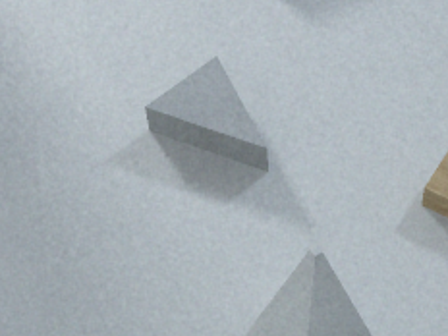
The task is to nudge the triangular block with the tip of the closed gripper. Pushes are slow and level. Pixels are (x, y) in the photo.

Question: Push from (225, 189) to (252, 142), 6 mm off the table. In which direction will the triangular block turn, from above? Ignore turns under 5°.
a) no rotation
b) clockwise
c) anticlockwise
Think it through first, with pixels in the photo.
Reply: In the photo, it goes mostly up.
The center of mass is at (210, 114). Projected to the push's height, it's at (211, 119).
The push's line passes right of the center of mass.
Pushing up, right of the center of mass, turns it counterclockwise.
Answer: c
